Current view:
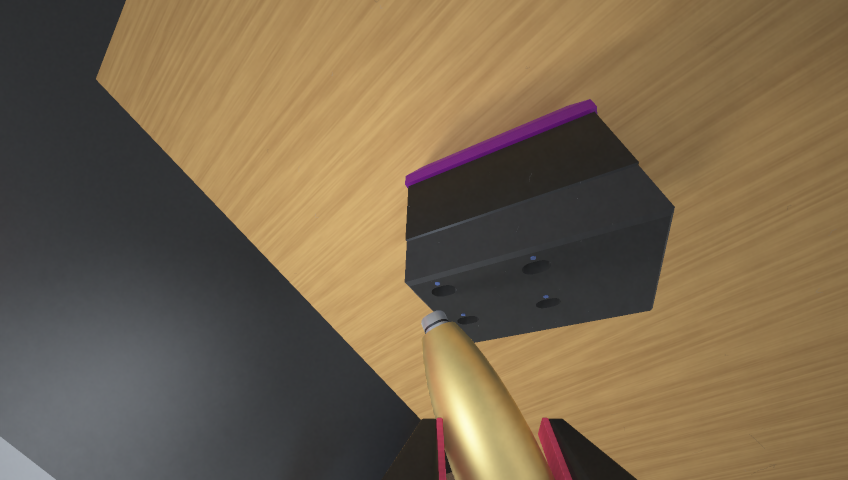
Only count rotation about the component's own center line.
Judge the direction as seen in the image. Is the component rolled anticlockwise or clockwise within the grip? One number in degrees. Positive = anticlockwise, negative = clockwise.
20
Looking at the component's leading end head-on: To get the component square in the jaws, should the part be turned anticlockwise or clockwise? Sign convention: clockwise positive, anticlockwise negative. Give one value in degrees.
-20
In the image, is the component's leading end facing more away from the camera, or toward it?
Away
